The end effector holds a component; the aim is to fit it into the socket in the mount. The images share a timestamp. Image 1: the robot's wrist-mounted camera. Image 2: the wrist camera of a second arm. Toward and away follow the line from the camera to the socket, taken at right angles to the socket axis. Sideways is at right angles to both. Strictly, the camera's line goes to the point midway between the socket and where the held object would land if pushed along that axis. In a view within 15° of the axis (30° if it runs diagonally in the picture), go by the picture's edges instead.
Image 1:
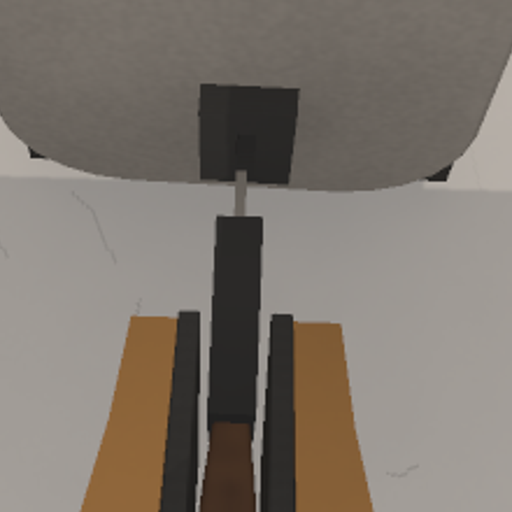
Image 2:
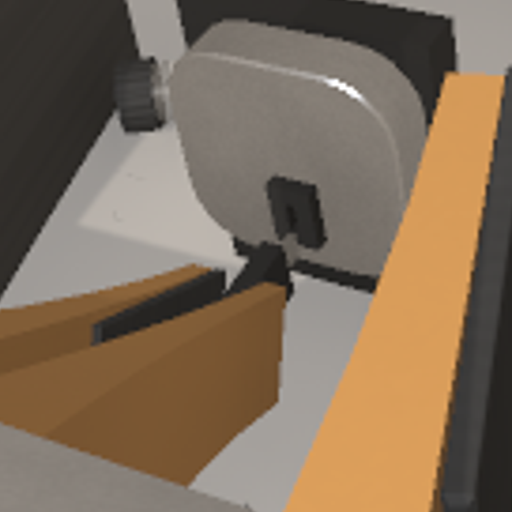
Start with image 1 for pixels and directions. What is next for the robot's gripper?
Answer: Shift the component 4.6 mm nearer to the camera. Then guide it straight in.
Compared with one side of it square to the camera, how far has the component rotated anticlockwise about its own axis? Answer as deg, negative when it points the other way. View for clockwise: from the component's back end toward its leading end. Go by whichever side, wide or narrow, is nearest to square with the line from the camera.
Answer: 0
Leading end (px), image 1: (241, 180)
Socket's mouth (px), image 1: (245, 150)
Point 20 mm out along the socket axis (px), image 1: (227, 394)
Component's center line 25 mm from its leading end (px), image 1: (228, 480)
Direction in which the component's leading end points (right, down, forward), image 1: [0.05, -0.97, 0.24]
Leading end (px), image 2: (294, 242)
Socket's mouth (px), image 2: (292, 218)
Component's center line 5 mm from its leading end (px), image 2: (279, 265)
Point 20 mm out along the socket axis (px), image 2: (220, 309)
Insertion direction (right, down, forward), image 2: [0.37, -0.62, 0.69]
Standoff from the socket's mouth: 0.2 mm
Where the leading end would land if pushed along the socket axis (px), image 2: (295, 241)
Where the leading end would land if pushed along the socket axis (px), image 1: (241, 178)
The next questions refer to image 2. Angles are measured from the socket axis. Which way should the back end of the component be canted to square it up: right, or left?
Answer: It should be canted left.
